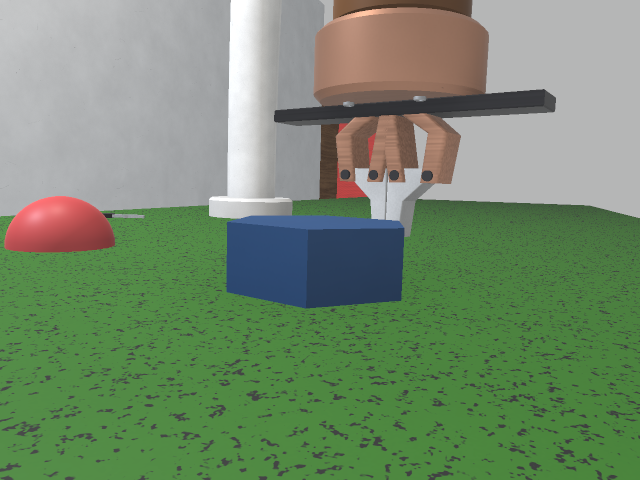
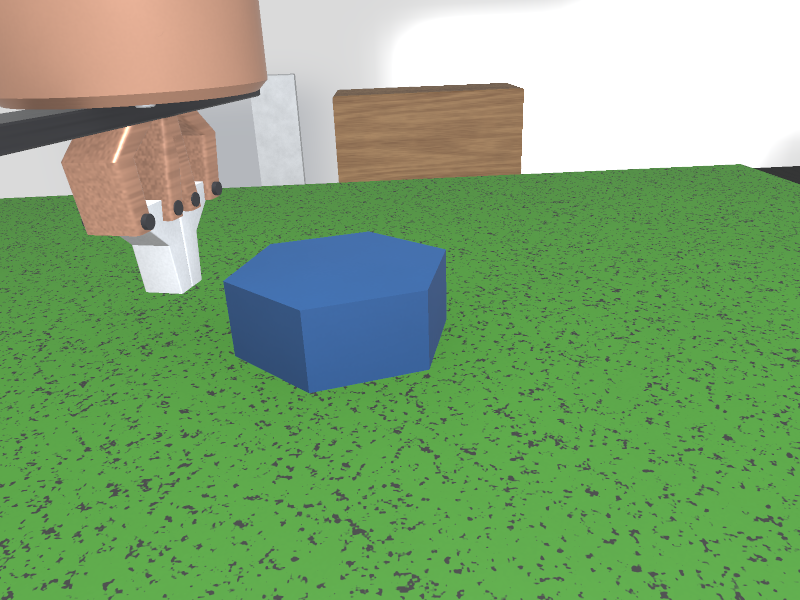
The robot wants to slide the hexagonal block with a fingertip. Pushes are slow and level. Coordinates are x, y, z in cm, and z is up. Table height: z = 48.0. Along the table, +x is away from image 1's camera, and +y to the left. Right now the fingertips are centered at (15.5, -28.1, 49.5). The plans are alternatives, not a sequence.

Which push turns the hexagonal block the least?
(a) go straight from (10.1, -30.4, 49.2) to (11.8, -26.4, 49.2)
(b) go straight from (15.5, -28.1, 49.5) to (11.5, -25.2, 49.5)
(b)

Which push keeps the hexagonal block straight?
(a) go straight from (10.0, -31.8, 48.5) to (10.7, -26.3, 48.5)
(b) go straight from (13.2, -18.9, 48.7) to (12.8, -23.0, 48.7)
(a)

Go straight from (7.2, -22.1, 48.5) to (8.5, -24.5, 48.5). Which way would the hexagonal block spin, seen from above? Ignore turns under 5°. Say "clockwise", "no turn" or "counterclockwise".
counterclockwise

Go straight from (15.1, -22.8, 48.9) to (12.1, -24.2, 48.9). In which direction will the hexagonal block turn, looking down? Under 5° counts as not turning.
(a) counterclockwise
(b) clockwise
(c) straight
c

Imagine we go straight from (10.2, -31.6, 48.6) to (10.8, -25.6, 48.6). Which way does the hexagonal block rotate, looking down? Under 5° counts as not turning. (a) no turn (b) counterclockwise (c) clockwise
a

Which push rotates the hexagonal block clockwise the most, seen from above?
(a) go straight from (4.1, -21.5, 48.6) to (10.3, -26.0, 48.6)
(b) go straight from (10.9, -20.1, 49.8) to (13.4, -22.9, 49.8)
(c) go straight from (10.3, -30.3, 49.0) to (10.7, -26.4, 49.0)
(b)
